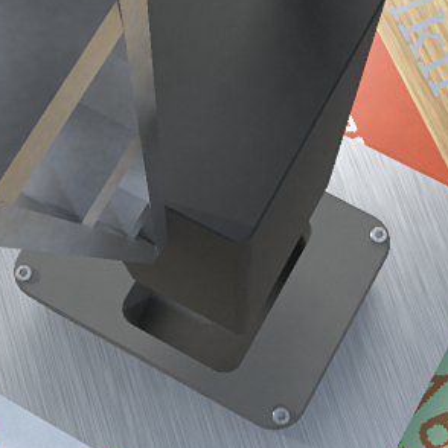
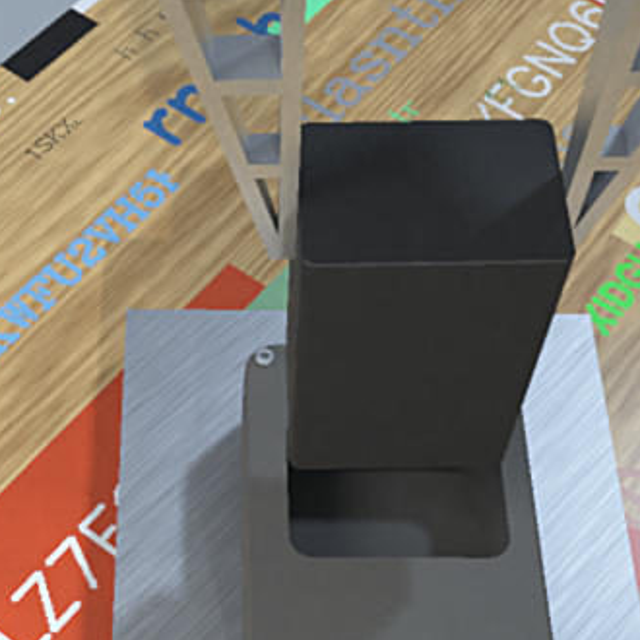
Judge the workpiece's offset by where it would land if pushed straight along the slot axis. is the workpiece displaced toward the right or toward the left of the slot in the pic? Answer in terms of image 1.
toward the right
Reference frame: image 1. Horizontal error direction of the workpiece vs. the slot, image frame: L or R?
R
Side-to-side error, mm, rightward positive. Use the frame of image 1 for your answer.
5.3 mm
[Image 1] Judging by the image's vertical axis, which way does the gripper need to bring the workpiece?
Down
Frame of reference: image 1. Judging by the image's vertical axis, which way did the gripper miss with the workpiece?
Up
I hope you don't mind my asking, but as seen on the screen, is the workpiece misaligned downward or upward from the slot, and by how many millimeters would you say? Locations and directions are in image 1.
Upward, 3.0 mm
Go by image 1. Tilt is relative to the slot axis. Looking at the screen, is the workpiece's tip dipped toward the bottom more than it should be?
Yes
